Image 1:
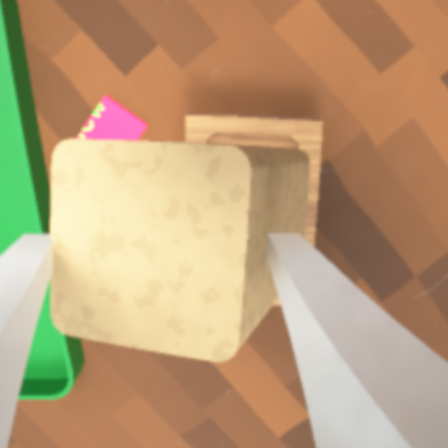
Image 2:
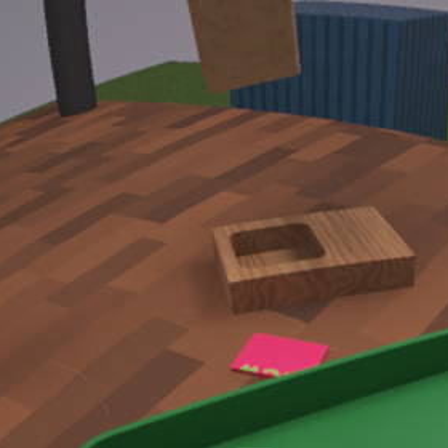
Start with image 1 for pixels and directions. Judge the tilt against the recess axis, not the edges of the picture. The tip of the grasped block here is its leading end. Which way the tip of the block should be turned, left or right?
It should be turned to the left.
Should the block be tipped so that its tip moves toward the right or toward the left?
Its tip should move toward the left.
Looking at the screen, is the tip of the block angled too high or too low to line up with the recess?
Too low
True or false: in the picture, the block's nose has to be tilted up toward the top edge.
True
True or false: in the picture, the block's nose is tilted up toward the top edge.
False
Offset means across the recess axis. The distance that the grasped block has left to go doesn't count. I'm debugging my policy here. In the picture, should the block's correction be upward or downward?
Downward
